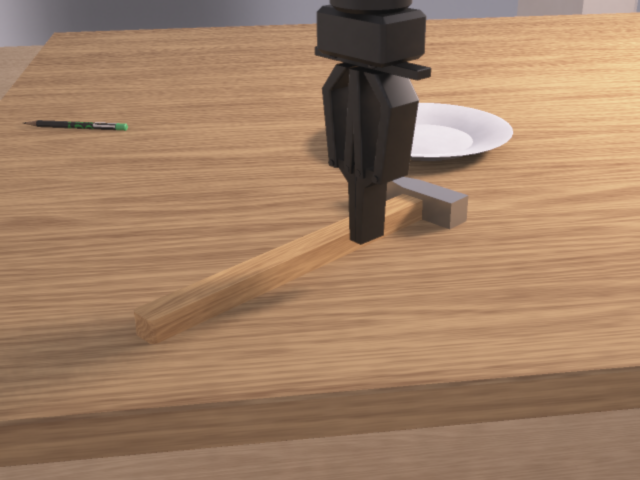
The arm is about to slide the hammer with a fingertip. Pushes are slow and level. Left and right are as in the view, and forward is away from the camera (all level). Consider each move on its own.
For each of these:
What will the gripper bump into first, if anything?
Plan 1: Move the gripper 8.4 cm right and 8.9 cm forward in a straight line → Nothing
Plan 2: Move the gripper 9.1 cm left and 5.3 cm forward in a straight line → Nothing
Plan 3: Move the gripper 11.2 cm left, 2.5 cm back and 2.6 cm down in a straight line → The hammer
